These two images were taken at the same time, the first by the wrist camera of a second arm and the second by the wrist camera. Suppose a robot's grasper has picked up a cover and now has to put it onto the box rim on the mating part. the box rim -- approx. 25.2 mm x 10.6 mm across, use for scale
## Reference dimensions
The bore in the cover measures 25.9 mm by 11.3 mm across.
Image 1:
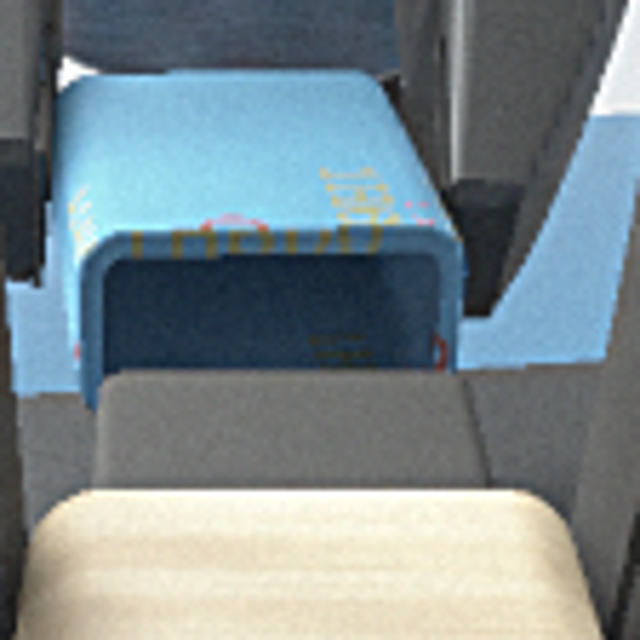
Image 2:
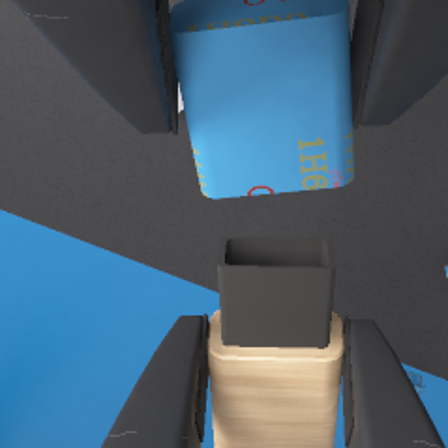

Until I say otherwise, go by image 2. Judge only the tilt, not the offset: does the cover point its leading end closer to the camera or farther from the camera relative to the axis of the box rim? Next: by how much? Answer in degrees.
Farther, 3°
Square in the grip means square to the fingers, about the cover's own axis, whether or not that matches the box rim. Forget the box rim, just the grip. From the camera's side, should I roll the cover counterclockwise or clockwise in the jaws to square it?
counterclockwise
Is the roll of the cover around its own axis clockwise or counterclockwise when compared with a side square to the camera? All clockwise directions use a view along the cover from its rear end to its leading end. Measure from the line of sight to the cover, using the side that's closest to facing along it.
Clockwise
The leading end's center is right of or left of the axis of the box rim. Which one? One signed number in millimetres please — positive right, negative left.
0
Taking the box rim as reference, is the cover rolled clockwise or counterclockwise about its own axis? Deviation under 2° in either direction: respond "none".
none
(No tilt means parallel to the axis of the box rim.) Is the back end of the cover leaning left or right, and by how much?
Left, 6°
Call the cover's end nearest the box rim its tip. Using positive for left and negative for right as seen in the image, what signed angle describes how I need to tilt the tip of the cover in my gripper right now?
6°
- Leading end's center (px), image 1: (271,328)
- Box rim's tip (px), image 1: (283,448)
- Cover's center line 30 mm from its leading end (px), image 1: (223,177)
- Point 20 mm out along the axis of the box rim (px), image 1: (274,333)
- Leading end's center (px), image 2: (276,171)
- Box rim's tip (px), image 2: (276,252)
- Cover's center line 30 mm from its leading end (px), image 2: (259,25)
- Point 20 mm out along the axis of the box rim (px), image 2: (277,173)
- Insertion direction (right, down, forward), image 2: [0.03, 0.78, 0.63]
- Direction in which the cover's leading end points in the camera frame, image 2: [0.14, 0.75, 0.65]
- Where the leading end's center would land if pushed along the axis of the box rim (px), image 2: (275,252)
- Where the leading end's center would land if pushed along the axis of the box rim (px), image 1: (280,445)
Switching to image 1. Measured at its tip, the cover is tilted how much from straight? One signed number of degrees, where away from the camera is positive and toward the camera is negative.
+3°
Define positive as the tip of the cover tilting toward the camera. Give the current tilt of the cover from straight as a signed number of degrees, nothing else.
-3
